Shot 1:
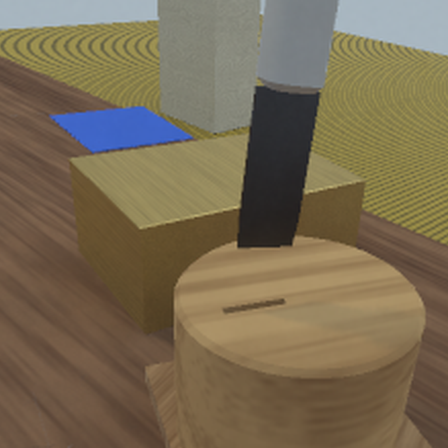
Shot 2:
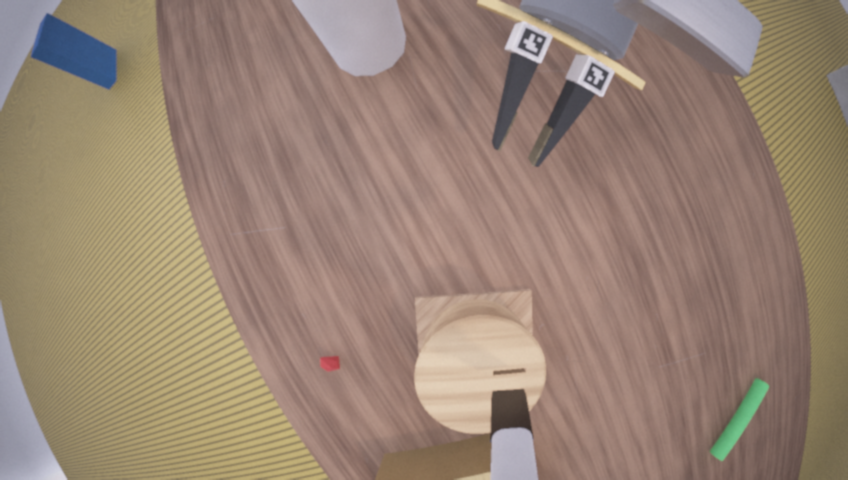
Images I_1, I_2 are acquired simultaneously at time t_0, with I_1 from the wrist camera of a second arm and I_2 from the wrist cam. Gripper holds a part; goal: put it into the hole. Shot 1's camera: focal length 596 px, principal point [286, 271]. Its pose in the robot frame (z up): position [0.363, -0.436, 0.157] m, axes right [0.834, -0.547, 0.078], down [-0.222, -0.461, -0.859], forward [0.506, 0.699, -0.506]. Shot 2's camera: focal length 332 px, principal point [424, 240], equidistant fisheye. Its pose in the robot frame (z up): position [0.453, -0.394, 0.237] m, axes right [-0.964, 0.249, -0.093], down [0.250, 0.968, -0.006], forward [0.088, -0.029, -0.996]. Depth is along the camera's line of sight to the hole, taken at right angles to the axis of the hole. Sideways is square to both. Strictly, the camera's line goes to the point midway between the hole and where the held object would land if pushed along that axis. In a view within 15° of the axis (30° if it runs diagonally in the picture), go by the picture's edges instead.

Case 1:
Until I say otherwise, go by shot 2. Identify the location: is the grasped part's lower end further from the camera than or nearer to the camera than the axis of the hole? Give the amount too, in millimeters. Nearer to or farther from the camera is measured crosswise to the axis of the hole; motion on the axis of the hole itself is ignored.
Further, 2.1 mm
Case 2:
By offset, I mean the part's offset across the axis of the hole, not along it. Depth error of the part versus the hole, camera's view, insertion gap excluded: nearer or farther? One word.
farther
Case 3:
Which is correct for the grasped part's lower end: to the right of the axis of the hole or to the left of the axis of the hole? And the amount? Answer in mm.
Left, 4.2 mm
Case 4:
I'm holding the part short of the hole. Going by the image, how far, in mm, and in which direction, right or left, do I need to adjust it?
4.2 mm, right
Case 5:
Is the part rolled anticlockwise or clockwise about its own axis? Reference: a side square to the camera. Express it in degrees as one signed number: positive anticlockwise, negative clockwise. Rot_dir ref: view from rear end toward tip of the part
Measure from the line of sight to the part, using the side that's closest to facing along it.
-3.5
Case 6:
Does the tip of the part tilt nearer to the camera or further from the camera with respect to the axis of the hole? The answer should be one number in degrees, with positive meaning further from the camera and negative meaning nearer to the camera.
-1.4
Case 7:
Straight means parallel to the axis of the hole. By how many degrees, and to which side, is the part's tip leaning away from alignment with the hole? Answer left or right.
6.8 degrees, right
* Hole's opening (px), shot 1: [254, 306]
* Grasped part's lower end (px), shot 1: [265, 247]
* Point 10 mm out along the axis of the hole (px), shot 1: [256, 276]
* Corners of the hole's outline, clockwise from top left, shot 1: [221, 308], [283, 298], [287, 303], [224, 314]
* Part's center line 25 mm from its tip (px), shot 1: [278, 160]
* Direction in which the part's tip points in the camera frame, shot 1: [-0.15, 0.90, 0.42]
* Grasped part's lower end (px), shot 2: [508, 390]
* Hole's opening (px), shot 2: [509, 371]
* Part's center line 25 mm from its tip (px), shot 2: [510, 416]
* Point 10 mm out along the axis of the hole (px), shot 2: [512, 378]
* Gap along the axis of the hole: 17.3 mm
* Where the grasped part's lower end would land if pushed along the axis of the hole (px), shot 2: [503, 377]
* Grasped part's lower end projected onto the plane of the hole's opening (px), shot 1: [261, 298]
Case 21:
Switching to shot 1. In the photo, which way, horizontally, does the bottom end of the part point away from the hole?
Left
